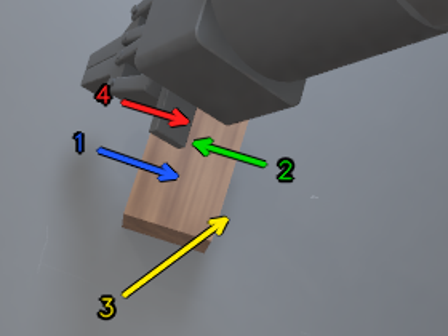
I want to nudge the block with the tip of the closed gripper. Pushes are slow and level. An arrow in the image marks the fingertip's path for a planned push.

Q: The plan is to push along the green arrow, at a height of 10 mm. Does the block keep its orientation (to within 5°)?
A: No.
